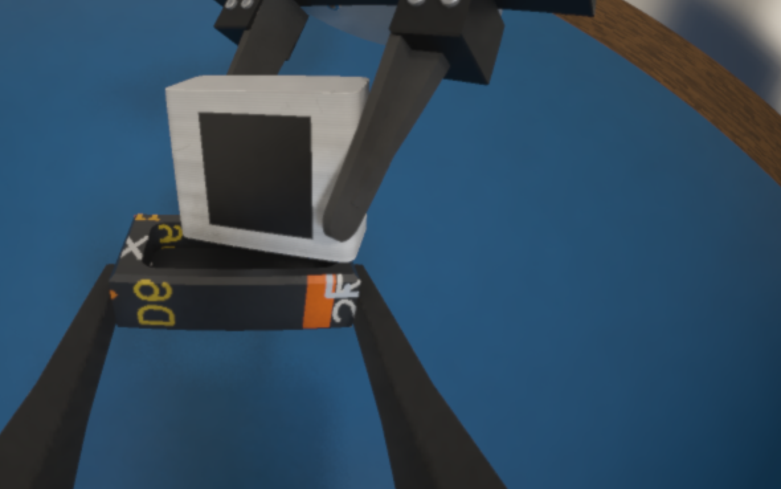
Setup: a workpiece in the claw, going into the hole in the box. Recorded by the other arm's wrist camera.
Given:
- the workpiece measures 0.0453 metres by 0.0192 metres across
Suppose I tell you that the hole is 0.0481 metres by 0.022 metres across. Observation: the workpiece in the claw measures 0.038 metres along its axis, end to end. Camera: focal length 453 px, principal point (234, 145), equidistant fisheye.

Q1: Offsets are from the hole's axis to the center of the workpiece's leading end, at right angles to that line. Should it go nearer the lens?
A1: Yes
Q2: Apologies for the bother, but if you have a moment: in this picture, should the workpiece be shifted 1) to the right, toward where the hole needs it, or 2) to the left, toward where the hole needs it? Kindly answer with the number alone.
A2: 2
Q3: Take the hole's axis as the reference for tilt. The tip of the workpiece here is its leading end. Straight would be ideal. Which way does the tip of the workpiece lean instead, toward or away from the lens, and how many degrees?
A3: Toward the lens, 2.5°
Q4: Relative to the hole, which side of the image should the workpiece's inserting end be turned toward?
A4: Left
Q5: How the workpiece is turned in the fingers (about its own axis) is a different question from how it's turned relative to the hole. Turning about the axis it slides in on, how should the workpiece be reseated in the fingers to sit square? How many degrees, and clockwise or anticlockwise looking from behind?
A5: 28.5 degrees clockwise
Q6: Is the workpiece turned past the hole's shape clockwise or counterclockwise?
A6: clockwise
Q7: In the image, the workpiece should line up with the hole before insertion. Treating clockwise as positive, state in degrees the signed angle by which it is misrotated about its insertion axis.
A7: +24.5°
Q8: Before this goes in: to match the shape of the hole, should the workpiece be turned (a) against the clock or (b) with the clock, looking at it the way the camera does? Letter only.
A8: a
